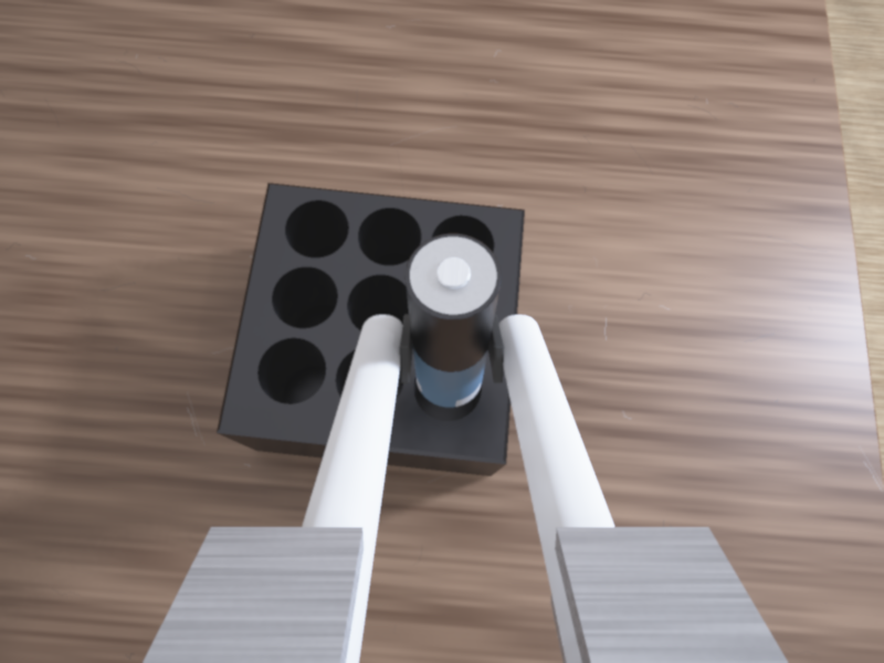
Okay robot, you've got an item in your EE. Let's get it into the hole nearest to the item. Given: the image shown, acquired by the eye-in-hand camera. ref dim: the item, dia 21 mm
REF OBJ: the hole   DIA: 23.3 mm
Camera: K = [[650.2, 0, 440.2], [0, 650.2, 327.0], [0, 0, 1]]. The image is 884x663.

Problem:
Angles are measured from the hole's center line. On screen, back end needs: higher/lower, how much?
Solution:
Lower, 5°
